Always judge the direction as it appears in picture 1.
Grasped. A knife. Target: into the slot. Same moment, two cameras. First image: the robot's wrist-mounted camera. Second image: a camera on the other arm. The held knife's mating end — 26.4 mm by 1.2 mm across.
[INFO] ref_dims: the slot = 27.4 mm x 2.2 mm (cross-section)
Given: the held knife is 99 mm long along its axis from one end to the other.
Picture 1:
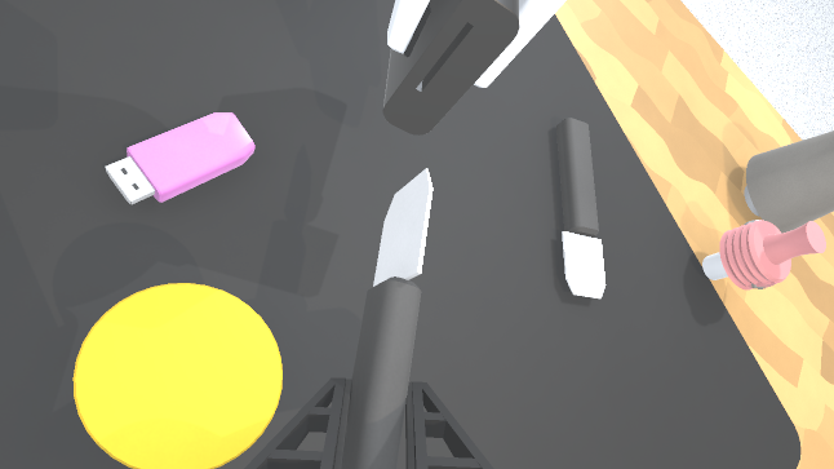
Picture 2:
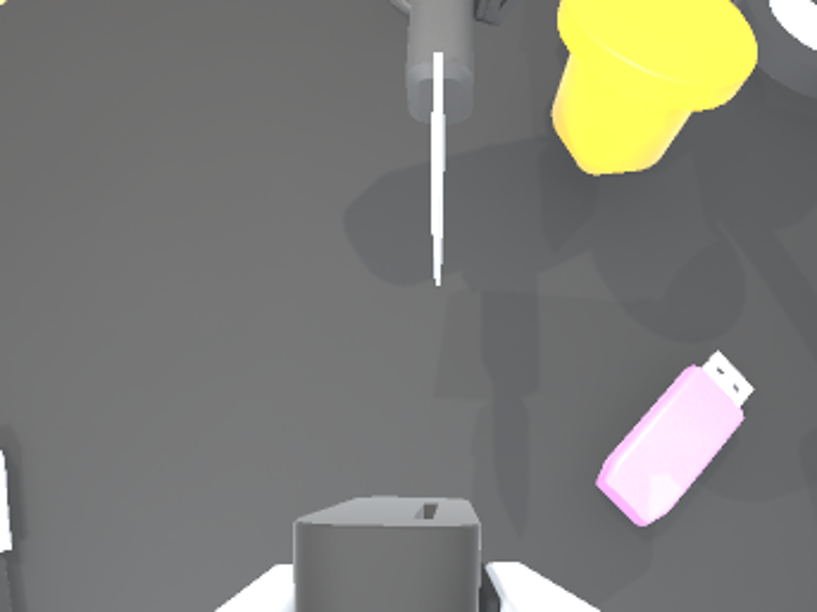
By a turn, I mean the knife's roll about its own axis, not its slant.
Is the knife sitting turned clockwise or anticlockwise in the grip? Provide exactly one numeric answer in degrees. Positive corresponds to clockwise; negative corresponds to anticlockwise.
27
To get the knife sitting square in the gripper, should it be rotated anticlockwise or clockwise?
Anticlockwise
